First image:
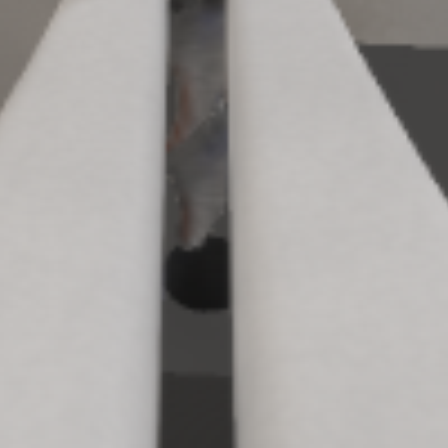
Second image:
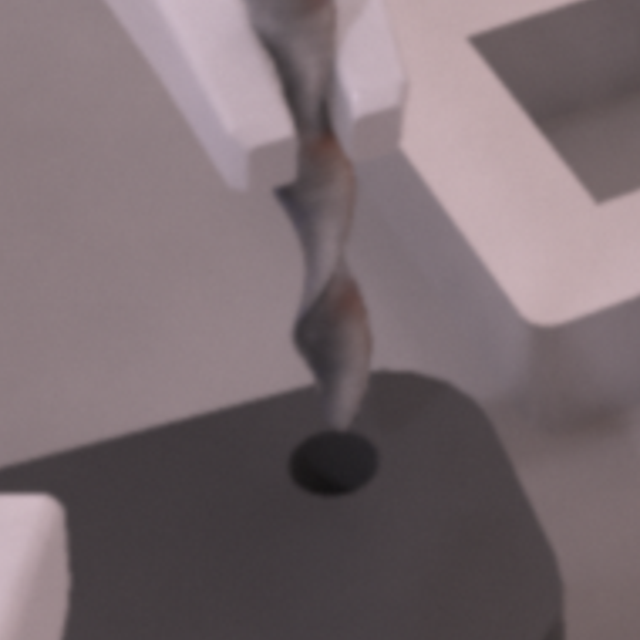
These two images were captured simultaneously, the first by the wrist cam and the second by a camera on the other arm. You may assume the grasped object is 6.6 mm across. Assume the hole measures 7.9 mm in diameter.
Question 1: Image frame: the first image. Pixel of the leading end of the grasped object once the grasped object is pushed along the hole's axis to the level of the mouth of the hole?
(195, 267)
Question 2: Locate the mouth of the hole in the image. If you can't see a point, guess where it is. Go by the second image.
(333, 463)
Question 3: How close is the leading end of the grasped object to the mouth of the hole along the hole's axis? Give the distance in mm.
7 mm
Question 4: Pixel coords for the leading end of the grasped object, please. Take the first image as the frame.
(195, 220)
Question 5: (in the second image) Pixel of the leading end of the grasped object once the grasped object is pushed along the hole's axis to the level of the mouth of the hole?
(347, 464)
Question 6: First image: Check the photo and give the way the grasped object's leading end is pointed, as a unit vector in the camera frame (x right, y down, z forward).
[0.00, 0.69, 0.73]
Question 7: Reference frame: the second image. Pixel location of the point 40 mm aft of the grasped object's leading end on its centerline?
(291, 13)
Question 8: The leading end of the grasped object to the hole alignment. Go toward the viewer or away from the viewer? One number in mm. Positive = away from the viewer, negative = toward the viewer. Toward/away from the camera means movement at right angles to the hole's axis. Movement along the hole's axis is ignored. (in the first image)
-1
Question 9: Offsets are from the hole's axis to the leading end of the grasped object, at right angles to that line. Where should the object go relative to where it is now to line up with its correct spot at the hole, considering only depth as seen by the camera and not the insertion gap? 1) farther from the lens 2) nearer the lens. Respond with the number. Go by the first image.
2
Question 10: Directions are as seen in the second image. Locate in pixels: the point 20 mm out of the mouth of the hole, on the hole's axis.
(311, 290)
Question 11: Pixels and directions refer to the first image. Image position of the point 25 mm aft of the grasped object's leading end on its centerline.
(195, 39)
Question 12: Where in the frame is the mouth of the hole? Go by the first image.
(206, 273)
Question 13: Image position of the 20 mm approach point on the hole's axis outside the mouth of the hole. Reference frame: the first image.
(207, 140)
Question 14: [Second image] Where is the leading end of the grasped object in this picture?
(339, 403)
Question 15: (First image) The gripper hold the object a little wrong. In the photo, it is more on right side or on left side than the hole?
Left side
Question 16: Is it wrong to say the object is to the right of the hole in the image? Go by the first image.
Yes
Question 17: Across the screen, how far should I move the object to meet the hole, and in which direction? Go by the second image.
1 mm to the left
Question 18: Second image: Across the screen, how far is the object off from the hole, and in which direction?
1 mm to the right
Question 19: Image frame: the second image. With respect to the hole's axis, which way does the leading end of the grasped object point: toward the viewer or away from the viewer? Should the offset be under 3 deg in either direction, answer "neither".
neither
